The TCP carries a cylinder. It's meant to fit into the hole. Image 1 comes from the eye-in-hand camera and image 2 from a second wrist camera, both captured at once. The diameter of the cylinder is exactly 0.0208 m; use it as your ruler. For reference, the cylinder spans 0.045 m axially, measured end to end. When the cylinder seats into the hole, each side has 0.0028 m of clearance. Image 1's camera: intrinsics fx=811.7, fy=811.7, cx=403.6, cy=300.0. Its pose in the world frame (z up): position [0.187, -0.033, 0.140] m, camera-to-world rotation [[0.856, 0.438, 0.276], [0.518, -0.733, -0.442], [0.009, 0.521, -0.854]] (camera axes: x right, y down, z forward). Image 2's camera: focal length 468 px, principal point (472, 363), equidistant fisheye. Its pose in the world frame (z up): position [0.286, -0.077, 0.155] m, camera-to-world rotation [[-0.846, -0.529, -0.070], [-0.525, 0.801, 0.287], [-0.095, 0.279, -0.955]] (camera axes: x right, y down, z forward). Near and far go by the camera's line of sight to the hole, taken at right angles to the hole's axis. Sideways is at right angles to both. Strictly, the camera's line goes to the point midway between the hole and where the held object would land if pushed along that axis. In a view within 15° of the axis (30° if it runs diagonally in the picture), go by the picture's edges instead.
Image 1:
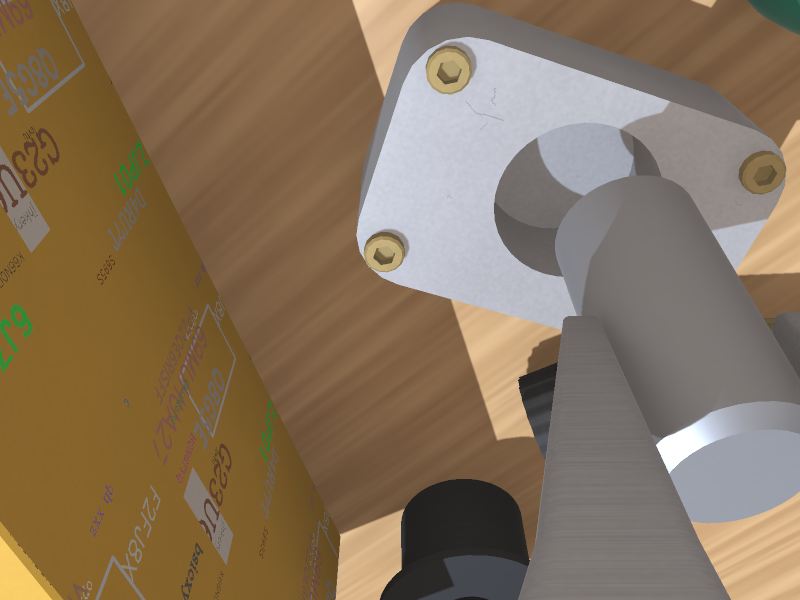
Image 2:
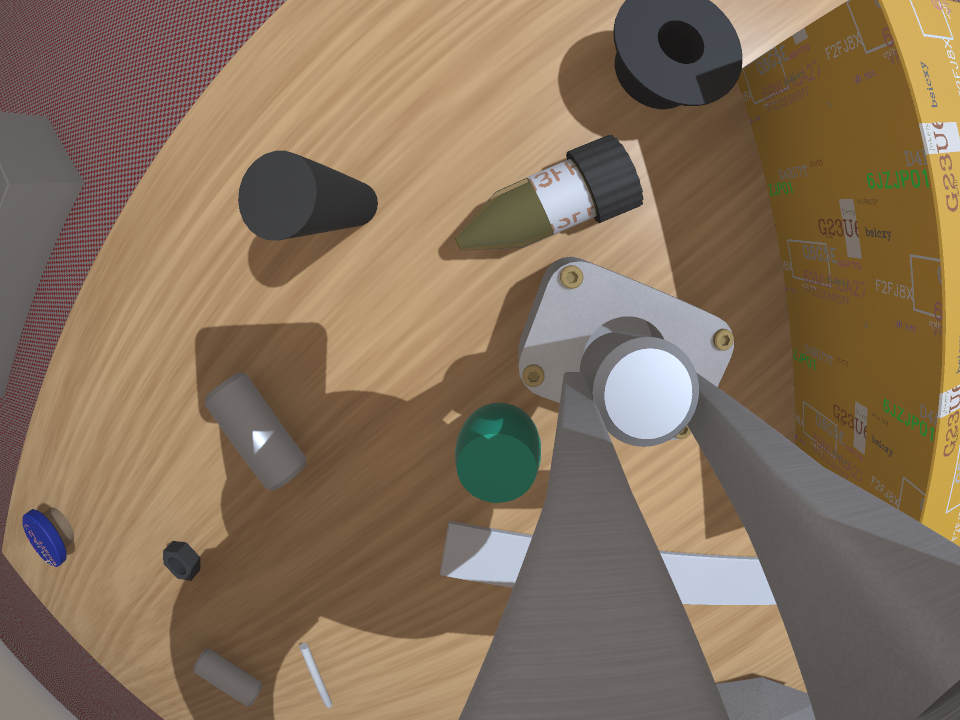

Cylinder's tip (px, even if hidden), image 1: (621, 227)
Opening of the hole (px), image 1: (577, 204)
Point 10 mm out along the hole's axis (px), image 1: (591, 232)
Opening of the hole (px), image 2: (626, 360)
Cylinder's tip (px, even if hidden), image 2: (616, 369)
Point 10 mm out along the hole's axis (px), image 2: (633, 370)
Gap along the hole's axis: 8.8 mm
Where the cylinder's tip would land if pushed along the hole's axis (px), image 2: (610, 360)
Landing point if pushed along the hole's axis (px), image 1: (608, 202)

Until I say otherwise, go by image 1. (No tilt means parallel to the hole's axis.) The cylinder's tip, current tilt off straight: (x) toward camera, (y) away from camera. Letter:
x

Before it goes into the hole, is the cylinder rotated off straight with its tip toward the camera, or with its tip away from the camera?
It's rotated with its tip toward the camera.

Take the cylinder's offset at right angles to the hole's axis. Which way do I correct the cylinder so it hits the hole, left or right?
left

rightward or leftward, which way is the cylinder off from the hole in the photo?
rightward

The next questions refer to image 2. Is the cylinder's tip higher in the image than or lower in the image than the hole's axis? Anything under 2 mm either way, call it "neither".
neither

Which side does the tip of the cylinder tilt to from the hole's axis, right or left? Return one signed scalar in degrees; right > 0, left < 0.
+4

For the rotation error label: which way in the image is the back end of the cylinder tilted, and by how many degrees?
Left, 4°
